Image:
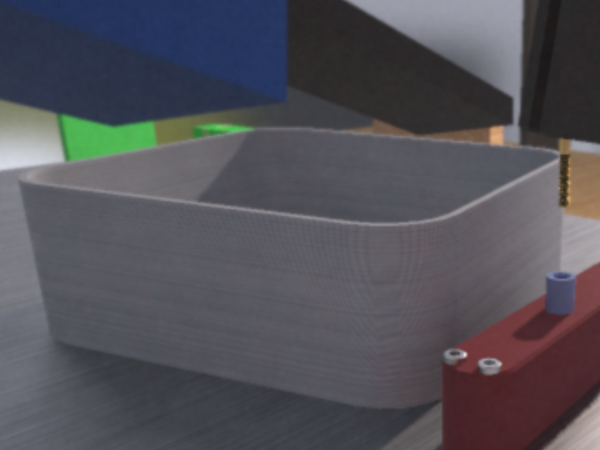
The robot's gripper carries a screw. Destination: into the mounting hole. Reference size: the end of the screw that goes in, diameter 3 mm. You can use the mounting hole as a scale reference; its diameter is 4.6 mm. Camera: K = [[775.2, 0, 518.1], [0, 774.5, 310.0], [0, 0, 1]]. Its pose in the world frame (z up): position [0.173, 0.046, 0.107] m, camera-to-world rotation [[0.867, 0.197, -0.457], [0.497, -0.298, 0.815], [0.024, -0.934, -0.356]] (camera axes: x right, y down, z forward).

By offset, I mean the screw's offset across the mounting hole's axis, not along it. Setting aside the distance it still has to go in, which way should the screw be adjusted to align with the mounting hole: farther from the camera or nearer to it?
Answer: Farther

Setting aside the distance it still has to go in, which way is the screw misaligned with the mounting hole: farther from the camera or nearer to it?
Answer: Nearer

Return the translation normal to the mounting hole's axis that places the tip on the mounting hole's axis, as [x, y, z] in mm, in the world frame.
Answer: [-7.0, 14.5, 0.0]

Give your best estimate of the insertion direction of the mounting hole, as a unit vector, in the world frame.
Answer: [0.00, 0.00, -1.00]

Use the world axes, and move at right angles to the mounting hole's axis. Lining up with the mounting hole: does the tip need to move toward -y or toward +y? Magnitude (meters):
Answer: +y, 0.0145 m
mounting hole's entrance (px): (561, 275)
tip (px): (564, 206)
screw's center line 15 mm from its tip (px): (564, 148)
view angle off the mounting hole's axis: 72°
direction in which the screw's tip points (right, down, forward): [0.01, 0.95, 0.30]
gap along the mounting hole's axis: 0.0242 m
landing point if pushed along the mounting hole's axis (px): (560, 294)
